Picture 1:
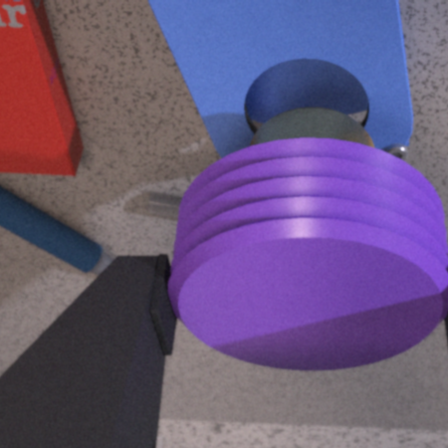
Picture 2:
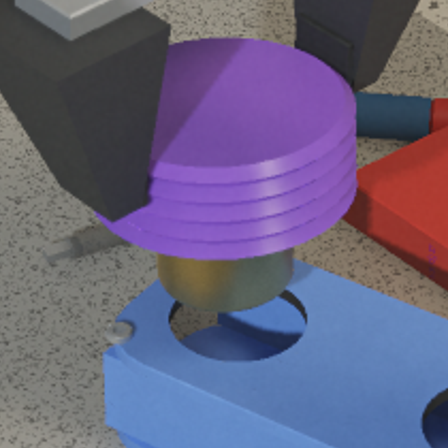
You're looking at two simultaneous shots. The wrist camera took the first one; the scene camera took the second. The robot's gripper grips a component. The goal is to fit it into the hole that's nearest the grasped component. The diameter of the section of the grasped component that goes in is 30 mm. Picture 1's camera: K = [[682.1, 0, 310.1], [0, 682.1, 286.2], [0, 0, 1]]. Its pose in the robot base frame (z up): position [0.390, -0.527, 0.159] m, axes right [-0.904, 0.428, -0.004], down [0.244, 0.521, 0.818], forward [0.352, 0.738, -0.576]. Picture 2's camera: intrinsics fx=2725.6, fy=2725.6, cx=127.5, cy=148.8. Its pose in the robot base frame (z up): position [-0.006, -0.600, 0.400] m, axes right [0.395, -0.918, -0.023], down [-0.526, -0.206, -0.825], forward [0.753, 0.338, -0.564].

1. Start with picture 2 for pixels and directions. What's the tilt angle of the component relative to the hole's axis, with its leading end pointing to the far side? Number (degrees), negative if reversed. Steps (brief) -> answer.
If it were straight, the component would be seen about 53° from end-on
It's seen about 55° from end-on
Its rear end leans 55 - 53 = 2° to the far side, so its leading end points to the near side
Answer: -2

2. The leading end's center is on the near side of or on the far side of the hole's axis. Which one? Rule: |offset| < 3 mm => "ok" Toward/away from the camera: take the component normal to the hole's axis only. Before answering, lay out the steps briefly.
Picture 2: leading end at (225, 274), hole at (238, 318)
Picture 1: leading end at (312, 151), hole at (306, 111)
Let g be the gap along the axis, d the offset away from picture 2's camera, and s the offset to the right in picture 2
s ≈ -2.7 mm
In picture 2 it looks 9.6 mm out along the axis: 0.79 g + 0.61 d = 9.6
In picture 1 it looks 1.4 mm across the axis (right is positive): -0.67 d - 0.74 s = 1.4
Solving: g = 11.5 mm, d = 0.9 mm
Answer: ok

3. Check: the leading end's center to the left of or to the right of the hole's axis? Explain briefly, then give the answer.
Leading end at (225, 274), hole at (238, 318)
Gap along the axis ≈ 11.4 mm
Pushed straight in, it lands at (225, 315)
Its miss has a component of 12.1 px left
Scale that way ≈ 4.51 px/mm
Offset = 12.1 / 4.51 = 2.7 mm
Answer: left

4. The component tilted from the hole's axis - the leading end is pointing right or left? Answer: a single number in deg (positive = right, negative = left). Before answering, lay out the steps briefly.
Leading end at (225, 274)
30 mm back along its center line: (221, 159)
If it were straight, that would be at (225, 162)
The difference has a component of 4.4 px left
At about 4.68 px/mm, that's 4.4 / 4.68 = 0.9 mm
Its rear end leans asin(0.9 / 30) = 2° that way, so its leading end points right
Answer: 2

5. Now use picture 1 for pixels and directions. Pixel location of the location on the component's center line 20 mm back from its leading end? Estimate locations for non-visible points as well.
(311, 218)

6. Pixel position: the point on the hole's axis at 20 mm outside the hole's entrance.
(306, 170)

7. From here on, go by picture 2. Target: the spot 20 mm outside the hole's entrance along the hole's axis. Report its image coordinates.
(238, 245)

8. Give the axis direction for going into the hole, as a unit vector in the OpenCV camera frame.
[0.02, 0.83, 0.56]

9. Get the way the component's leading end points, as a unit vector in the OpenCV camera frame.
[0.05, 0.85, 0.53]

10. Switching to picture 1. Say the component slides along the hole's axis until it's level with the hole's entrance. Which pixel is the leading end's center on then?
(312, 119)
